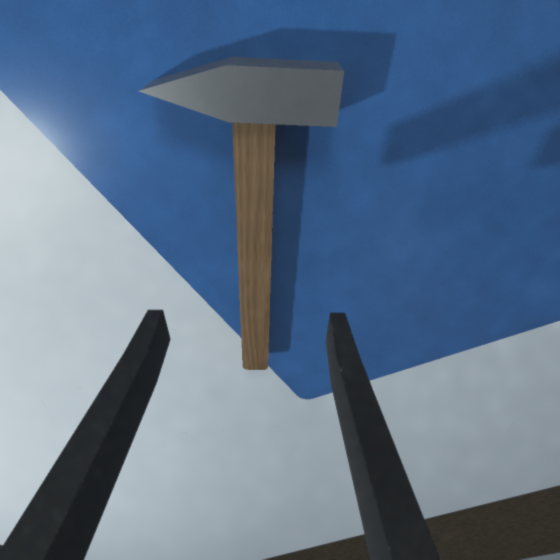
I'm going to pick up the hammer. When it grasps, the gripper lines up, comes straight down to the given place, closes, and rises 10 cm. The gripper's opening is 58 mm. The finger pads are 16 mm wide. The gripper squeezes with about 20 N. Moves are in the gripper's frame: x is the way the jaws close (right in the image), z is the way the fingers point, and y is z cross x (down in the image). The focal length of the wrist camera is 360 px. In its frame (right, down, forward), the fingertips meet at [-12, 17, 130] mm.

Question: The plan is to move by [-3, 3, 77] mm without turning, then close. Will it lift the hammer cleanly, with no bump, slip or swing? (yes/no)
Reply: yes

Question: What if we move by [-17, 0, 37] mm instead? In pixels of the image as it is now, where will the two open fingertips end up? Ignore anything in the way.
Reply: [149, 263] and [280, 265]

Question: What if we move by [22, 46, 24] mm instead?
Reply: [241, 353] and [358, 355]

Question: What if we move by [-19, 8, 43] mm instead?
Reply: [151, 268] and [275, 270]

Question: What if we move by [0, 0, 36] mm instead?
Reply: [187, 265] and [319, 267]
